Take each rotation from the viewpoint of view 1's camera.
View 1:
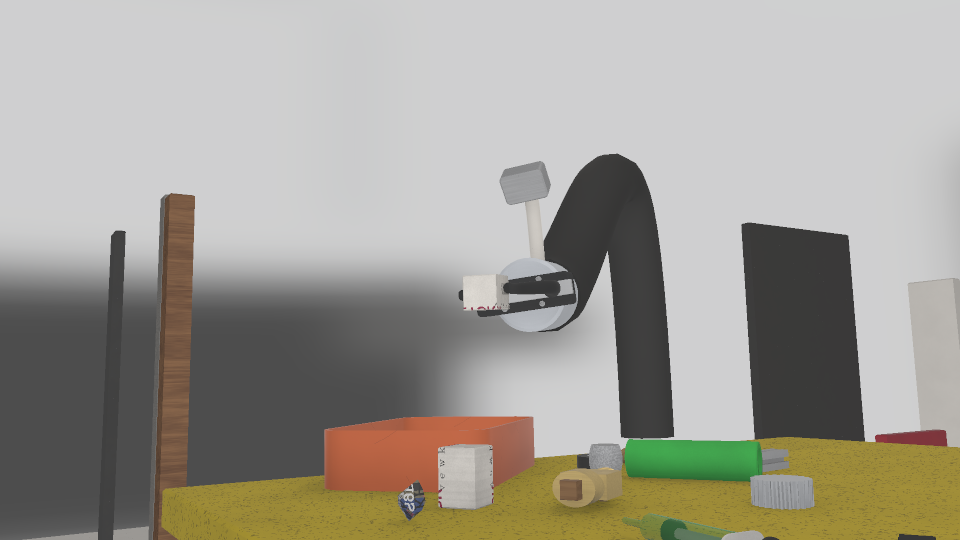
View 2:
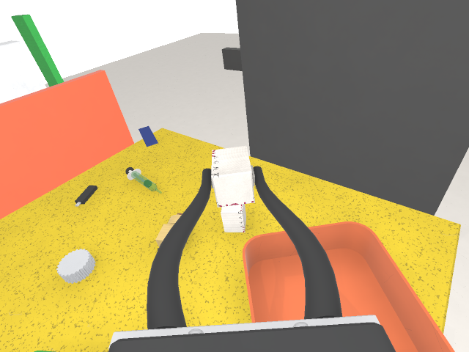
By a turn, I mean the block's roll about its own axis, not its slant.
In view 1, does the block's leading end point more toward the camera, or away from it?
toward

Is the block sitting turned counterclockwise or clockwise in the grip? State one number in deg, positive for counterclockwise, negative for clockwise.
-6

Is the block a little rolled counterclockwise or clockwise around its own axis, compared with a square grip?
clockwise
